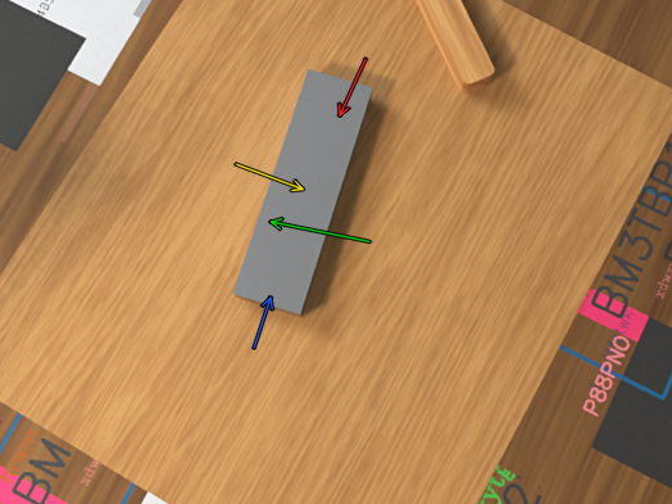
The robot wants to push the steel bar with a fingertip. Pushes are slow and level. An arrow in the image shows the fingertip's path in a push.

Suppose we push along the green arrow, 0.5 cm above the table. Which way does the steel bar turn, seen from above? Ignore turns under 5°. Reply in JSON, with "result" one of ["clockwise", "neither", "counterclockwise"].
{"result": "clockwise"}
